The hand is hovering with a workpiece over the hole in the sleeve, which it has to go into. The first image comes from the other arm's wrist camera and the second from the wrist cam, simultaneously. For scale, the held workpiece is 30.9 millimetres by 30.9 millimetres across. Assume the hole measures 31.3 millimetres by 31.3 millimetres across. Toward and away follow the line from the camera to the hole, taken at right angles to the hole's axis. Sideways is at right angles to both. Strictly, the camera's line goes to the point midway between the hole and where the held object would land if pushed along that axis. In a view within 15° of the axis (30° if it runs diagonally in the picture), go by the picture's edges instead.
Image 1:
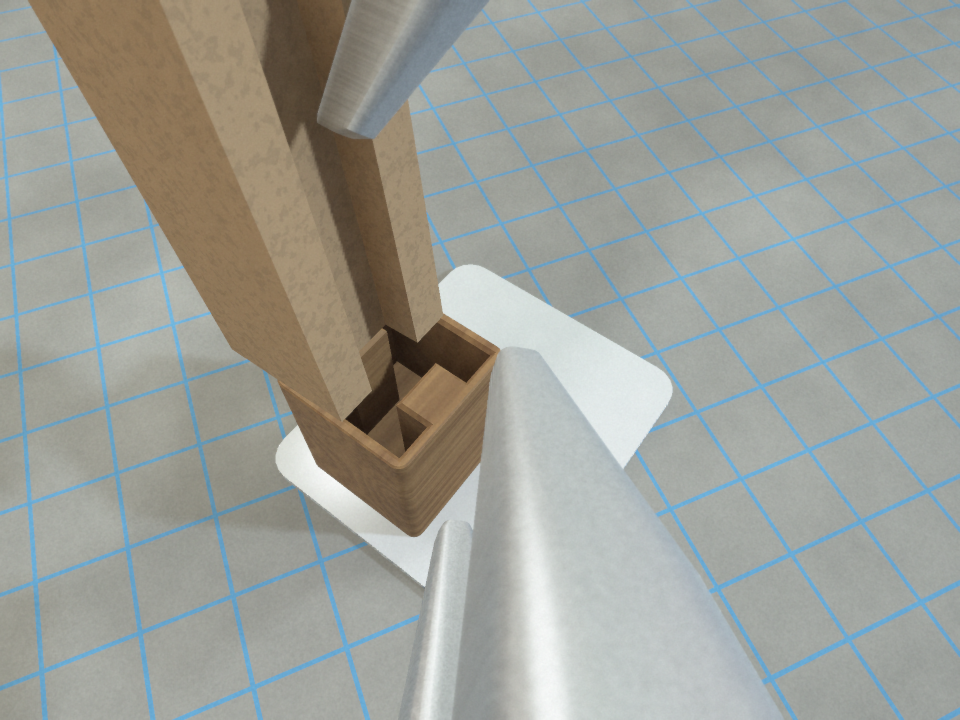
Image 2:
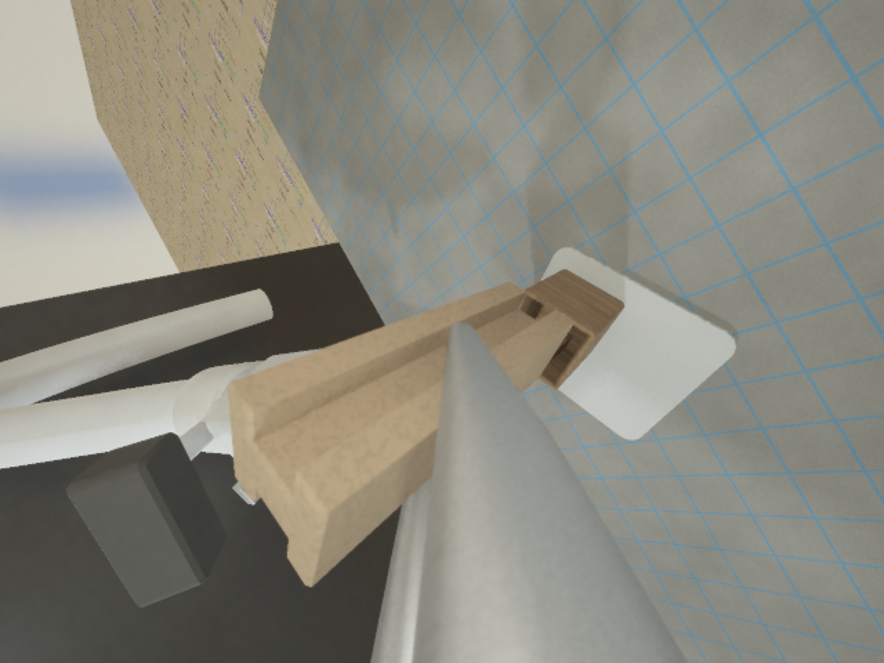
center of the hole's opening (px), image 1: (390, 365)
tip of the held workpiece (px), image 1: (339, 334)
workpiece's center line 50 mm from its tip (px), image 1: (262, 126)
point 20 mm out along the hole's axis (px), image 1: (380, 310)
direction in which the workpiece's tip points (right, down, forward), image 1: [0.06, 0.59, 0.81]
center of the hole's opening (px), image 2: (539, 341)
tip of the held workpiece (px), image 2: (525, 329)
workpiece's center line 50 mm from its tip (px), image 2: (456, 373)
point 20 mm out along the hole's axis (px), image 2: (518, 358)
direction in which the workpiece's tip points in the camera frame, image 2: [0.62, -0.28, 0.73]
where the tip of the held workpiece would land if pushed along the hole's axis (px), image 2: (537, 321)
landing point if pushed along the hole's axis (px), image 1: (347, 363)
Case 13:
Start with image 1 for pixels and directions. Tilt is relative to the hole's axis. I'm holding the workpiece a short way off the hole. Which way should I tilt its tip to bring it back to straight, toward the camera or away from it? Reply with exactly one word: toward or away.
away
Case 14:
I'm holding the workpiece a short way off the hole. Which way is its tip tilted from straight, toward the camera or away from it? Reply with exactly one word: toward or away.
toward
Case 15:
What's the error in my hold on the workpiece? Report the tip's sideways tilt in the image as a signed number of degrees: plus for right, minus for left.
3°
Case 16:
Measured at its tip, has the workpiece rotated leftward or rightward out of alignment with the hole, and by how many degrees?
Rightward, 3°
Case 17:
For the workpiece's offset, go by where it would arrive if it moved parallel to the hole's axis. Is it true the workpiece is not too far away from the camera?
No
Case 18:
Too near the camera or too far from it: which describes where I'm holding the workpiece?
Too far from it.
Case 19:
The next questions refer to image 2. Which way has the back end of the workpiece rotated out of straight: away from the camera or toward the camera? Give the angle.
Toward the camera, 5°
